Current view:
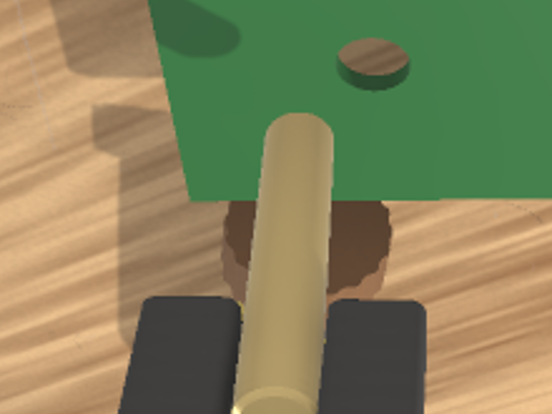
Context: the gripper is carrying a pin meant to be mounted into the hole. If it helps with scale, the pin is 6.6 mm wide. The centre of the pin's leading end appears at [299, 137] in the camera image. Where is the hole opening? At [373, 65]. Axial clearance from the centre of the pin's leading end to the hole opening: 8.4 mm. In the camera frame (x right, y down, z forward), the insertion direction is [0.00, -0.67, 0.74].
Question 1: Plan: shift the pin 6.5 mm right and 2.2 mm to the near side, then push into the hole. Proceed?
No. Tilt the pin's back end 13° to the far side, pivoting on its tip. Then make that move, and push it straight in.
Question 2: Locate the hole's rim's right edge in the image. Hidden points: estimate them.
[410, 68]
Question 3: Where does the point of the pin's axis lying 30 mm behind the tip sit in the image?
[280, 361]
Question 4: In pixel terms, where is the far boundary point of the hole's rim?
[370, 90]
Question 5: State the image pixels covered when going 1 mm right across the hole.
10.0
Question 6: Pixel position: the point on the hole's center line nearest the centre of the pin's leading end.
[369, 127]
